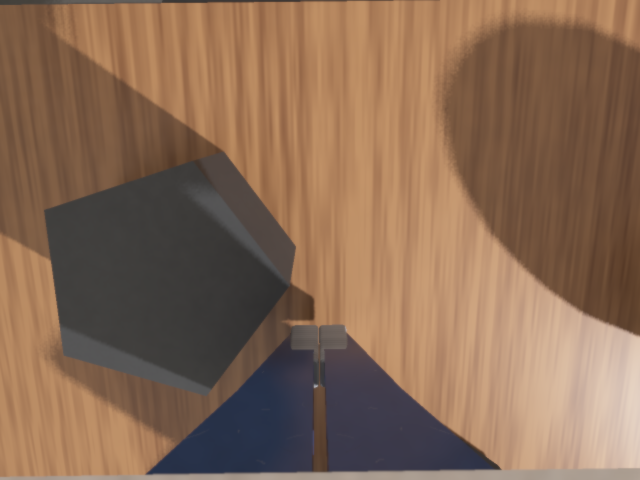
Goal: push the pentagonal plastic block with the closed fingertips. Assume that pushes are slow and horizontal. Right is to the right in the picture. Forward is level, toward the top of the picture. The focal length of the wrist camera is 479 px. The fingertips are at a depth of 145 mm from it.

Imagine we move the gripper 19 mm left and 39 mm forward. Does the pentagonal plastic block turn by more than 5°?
Yes

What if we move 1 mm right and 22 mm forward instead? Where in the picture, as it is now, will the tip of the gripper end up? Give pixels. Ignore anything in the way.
(321, 266)

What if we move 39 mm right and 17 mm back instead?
(444, 386)

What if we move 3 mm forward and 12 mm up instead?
(319, 346)
